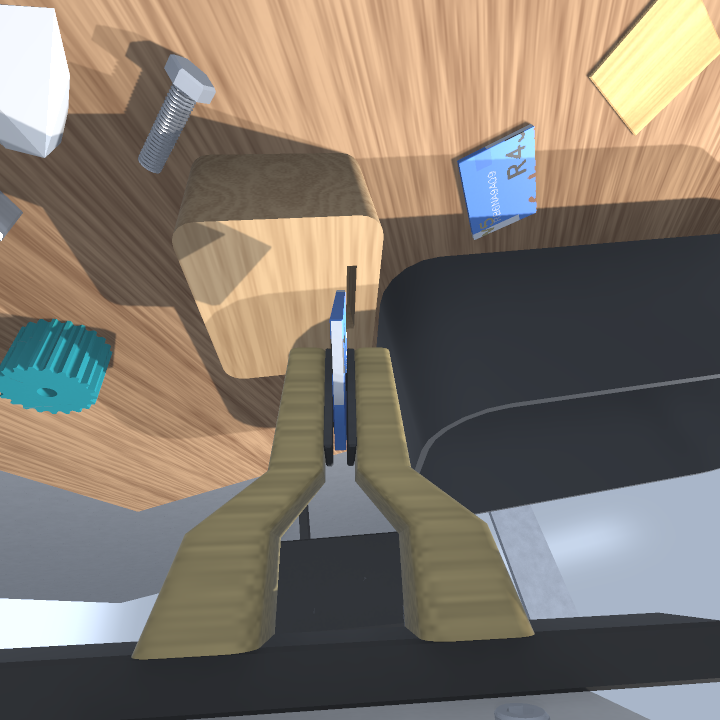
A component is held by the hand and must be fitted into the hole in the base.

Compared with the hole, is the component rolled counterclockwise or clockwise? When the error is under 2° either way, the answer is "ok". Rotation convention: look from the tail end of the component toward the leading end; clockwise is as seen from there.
ok
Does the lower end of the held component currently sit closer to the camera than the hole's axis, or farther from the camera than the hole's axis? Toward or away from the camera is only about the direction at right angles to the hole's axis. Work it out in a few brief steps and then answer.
Leading end at (342, 338), hole at (350, 299)
Gap along the axis ≈ 19.9 mm
Pushed straight in, it lands at (333, 286)
Its miss has a component of 16.3 px closer to the camera
Scale that way ≈ 2.62 px/mm
Offset = 16.3 / 2.62 = 6.2 mm
=> Closer
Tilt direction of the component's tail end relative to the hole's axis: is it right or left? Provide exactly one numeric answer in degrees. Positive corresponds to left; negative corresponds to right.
3
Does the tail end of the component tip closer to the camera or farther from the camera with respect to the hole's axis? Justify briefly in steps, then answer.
If it were straight, the component would be seen about 48° from end-on
It's seen about 16° from end-on
Its tail end leans 48 - 16 = 32° closer to the camera, so its leading end points farther from the camera
=> Closer
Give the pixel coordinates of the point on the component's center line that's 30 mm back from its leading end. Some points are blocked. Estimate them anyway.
(338, 384)
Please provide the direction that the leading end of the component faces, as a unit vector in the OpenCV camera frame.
[-0.04, -0.33, 0.94]
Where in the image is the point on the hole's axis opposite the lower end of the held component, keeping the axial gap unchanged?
(361, 350)
